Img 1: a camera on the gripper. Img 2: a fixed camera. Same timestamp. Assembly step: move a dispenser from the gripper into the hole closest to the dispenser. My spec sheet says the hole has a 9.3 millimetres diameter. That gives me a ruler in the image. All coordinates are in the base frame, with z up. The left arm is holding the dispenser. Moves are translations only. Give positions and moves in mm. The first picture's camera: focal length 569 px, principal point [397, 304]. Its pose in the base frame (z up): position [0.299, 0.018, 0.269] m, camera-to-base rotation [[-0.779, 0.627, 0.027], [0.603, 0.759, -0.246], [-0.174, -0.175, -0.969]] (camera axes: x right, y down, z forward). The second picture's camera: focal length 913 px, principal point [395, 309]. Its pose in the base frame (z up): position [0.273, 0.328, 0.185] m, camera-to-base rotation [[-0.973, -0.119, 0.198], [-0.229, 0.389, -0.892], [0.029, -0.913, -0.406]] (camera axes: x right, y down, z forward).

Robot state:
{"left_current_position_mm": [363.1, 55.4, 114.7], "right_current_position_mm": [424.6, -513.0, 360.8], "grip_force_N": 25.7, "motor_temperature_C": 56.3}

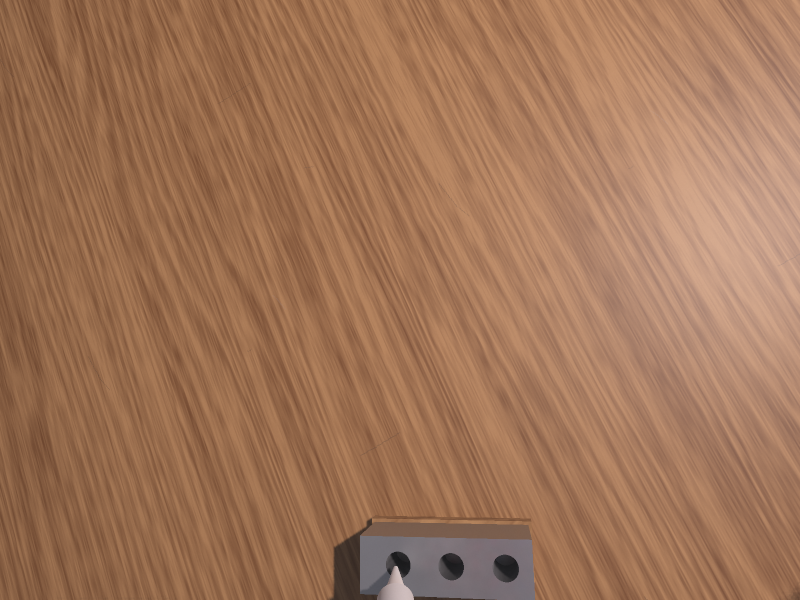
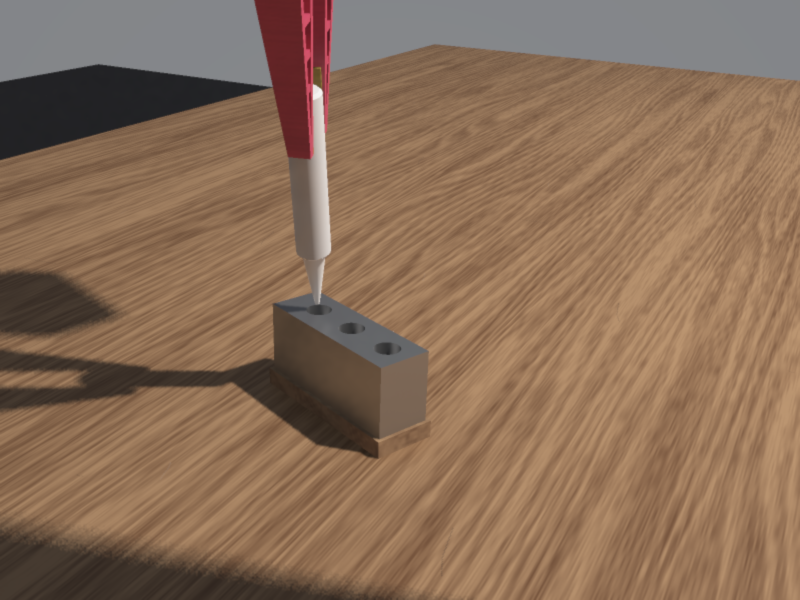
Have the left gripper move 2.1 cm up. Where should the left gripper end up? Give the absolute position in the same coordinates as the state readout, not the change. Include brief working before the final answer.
Now at [363.1, 55.4, 114.7]
Move by [0.0, 0.0, 21.0]
x: 363.1 + 0.0 = 363.1
y: 55.4 + 0.0 = 55.4
z: 114.7 + 21.0 = 135.7
Answer: [363.1, 55.4, 135.7]
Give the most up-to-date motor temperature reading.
56.3 C
